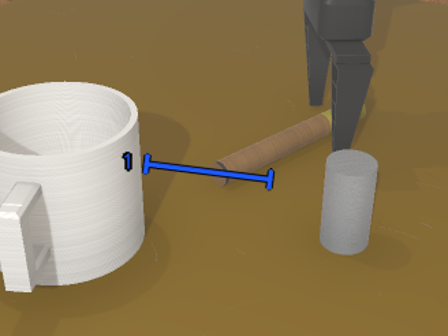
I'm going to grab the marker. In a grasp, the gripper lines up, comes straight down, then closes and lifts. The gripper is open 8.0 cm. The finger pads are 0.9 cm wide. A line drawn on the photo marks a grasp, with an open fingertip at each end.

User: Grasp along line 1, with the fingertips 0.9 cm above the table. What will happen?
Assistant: A finger catches its edge, and pushes it aside.
